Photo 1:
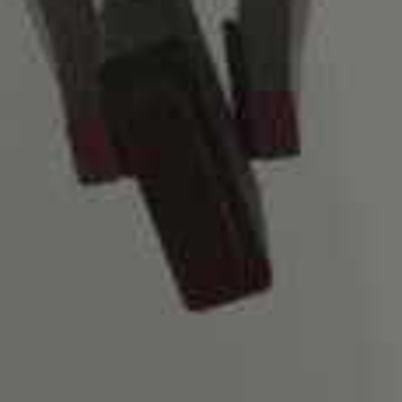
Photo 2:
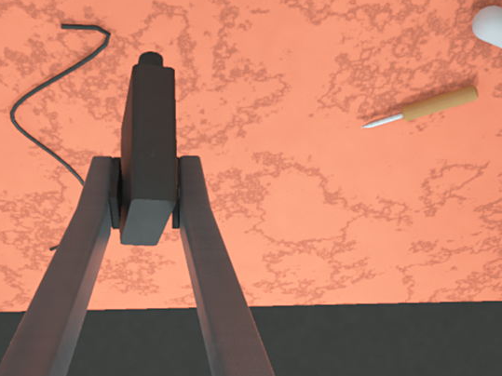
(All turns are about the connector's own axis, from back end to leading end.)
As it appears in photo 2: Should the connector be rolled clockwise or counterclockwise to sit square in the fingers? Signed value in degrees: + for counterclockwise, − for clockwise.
11
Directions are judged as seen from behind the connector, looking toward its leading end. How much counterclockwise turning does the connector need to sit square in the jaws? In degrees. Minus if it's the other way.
11
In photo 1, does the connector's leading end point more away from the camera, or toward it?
Toward
